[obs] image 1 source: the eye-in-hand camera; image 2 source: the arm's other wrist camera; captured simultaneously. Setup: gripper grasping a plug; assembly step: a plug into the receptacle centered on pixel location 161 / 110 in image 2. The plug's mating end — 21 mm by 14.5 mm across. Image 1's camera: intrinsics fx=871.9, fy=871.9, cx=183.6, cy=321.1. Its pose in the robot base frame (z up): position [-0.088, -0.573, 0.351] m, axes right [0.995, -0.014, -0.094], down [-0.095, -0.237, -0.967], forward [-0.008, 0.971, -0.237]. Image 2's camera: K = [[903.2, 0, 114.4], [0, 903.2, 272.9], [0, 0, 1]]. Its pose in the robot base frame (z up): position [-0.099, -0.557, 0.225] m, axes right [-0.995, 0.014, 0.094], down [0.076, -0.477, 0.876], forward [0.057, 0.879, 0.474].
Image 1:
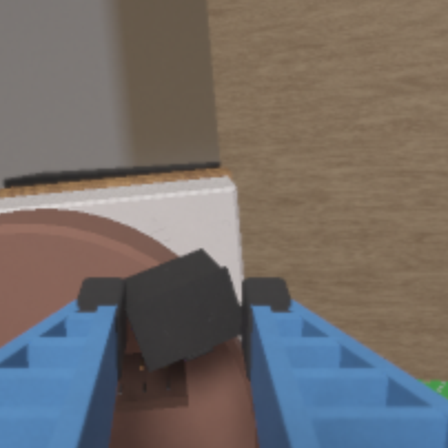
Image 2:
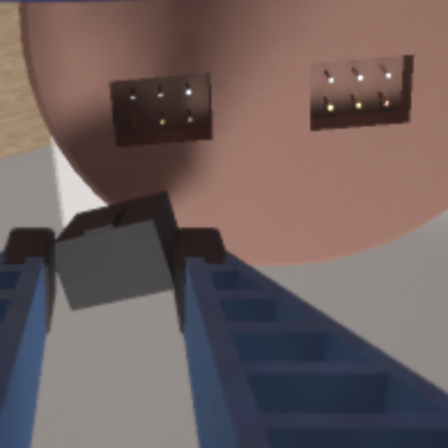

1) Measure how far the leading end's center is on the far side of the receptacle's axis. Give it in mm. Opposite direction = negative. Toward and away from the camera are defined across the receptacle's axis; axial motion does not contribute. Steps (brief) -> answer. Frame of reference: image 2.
Image 2: leading end at (131, 232), receptacle at (161, 110)
Image 1: leading end at (168, 293), receptacle at (142, 381)
Let g be the gap along the axis, d the offset away from image 2's camera, and s the offset to the right in image 2
s ≈ -7.7 mm
In image 2 it looks 25.2 mm out along the axis: 0.32 g + 0.95 d + 0.06 s = 25.2
In image 1 it looks -20.4 mm out along the axis: 0.3 g - 0.94 d + 0.16 s = -20.4
Solving: g = 10.1 mm, d = 23.6 mm
So: 23.6
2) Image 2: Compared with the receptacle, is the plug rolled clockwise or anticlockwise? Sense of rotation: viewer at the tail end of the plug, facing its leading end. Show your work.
Across its leading end, its midline runs from (121, 201) to (141, 262)
Matched to the receptacle, that would run from (128, 200) to (133, 263)
So it's rolled about 14° anticlockwise
So: Anticlockwise
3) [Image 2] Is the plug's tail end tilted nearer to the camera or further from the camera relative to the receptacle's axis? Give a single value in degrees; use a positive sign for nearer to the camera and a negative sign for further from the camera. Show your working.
Leading end at (131, 232)
10 mm back along its center line: (121, 249)
If it were straight, that would be at (131, 253)
The difference has a component of 4.2 px nearer to the camera
At about 4.29 px/mm, that's 4.2 / 4.29 = 1.0 mm
Its tail end leans asin(1.0 / 10) = 6° that way, so its leading end points further from the camera
So: 6
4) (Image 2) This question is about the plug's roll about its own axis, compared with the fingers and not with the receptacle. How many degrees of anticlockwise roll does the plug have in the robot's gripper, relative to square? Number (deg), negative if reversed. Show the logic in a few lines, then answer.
Across its leading end, its midline runs from (121, 201) to (141, 262)
Square in the fingers, that would run from (131, 200) to (131, 263)
So it's rolled about 18° anticlockwise
So: 18
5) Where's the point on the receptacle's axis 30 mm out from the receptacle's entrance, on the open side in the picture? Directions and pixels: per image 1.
(138, 425)
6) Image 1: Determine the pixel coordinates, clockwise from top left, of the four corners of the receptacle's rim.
(95, 356), (183, 348), (189, 406), (102, 414)
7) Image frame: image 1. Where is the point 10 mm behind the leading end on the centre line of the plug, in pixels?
(177, 306)
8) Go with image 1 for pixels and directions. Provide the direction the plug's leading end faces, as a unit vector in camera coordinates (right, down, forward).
[-0.23, -0.31, 0.92]
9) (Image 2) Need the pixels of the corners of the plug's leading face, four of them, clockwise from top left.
(76, 212), (167, 190), (186, 252), (97, 272)
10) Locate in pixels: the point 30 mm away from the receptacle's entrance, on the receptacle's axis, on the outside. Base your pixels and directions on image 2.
(167, 162)
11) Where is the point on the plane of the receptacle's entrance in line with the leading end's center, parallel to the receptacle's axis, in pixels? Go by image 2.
(131, 212)
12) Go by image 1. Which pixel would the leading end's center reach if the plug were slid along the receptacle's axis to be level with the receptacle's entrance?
(168, 284)
